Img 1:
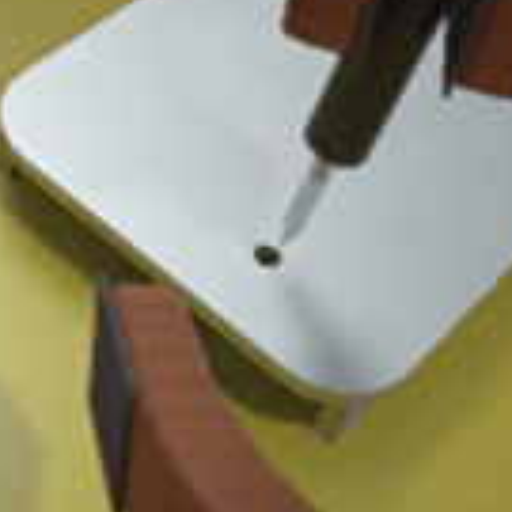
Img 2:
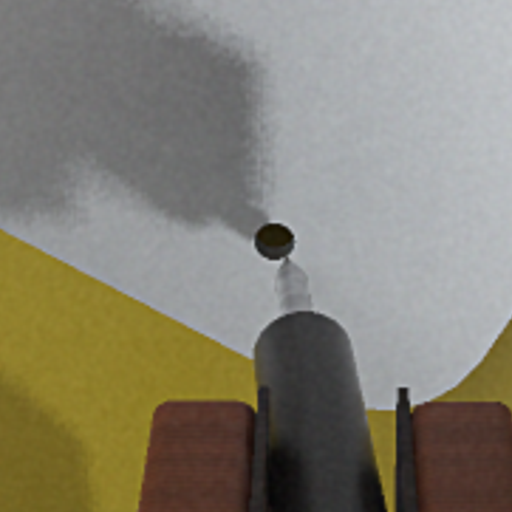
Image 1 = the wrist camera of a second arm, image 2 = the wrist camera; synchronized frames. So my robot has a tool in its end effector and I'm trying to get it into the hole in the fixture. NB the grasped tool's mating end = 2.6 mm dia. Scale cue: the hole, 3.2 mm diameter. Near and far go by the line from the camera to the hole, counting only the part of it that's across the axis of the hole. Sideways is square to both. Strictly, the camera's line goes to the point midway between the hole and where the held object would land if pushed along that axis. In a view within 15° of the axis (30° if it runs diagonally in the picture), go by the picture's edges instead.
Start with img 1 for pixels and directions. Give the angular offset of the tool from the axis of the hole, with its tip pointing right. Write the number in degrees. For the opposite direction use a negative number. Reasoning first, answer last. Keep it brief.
Tip at [282, 245]
30 mm back along its center line: [385, 45]
If it were straight, that would be at [359, 38]
The difference has a component of 27.1 px right
At about 10.92 px/mm, that's 27.1 / 10.92 = 2.5 mm
Its rear end leans asin(2.5 / 30) = 5° that way, so its tip points left
So: -5
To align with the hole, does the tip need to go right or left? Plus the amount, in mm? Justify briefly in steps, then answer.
Tip at [282, 245], hole at [267, 255]
Gap along the axis ≈ 2.7 mm
Pushed straight in, it lands at [276, 260]
Its miss has a component of 10.1 px right
Scale that way ≈ 9.33 px/mm
Offset = 10.1 / 9.33 = 1.1 mm
So: left, 1.1 mm
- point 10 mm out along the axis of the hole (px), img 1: [290, 194]
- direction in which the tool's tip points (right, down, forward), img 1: [-0.14, 0.60, 0.79]
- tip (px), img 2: [287, 260]
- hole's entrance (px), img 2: [274, 241]
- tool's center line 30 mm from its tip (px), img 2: [318, 448]
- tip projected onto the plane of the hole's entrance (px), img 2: [287, 246]
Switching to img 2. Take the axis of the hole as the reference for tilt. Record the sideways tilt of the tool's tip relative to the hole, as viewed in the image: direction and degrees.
Left, 5°
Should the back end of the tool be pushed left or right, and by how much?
Left, 5°
